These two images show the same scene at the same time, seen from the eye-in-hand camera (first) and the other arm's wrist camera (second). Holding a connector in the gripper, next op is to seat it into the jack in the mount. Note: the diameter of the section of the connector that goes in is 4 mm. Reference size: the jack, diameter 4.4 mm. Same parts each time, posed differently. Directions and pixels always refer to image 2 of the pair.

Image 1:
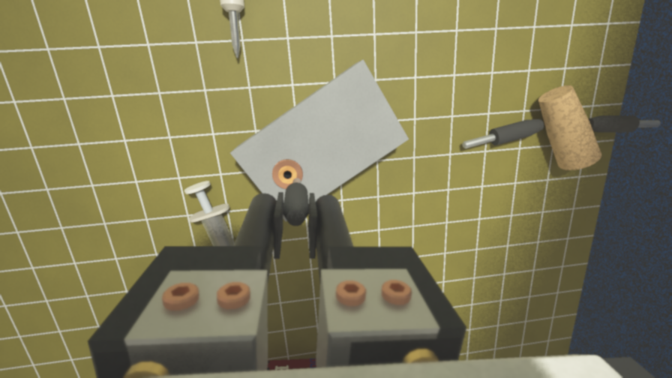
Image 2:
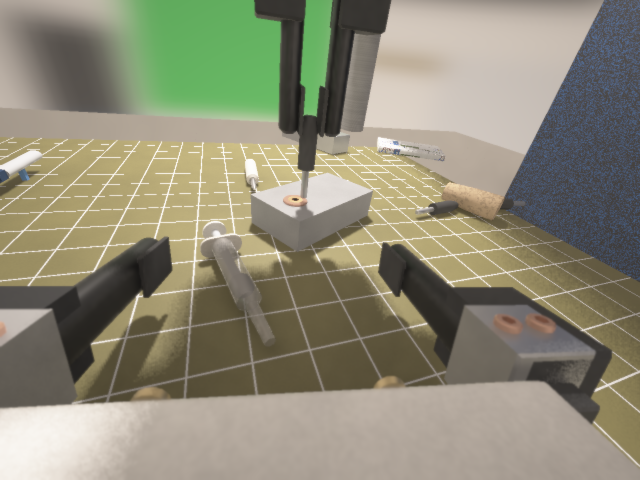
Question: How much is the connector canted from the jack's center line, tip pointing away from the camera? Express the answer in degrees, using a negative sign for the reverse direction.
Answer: 0
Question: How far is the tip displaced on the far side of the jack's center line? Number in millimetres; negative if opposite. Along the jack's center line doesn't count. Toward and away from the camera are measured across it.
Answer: -1.8
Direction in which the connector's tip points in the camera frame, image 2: [-0.11, 0.84, 0.54]
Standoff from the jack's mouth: 2.5 mm

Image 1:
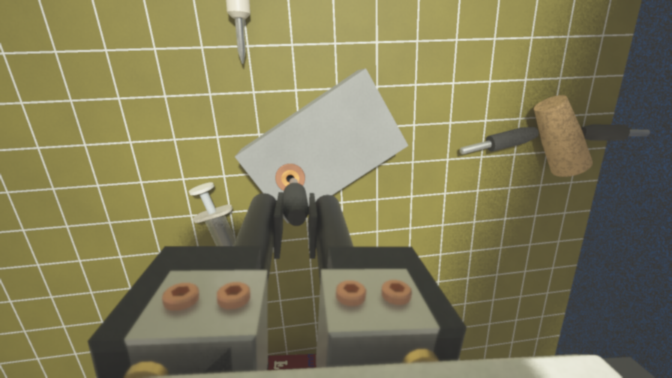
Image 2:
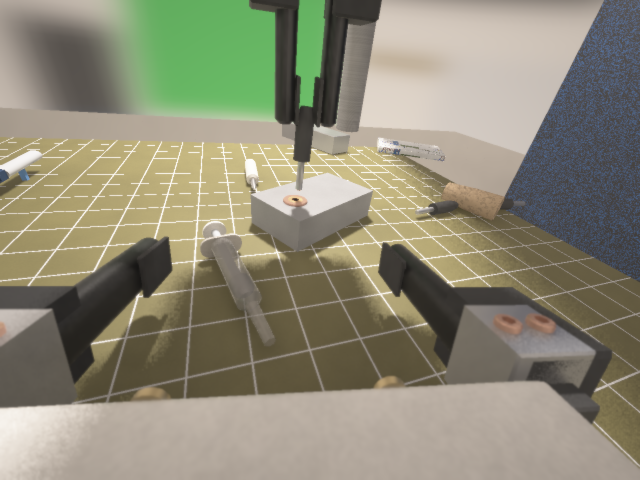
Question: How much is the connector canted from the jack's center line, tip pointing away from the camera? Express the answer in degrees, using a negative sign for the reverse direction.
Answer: -2
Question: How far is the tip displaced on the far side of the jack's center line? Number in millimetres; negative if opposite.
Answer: 0.6
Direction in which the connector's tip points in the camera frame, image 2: [-0.13, 0.85, 0.51]
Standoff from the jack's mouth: 6.2 mm
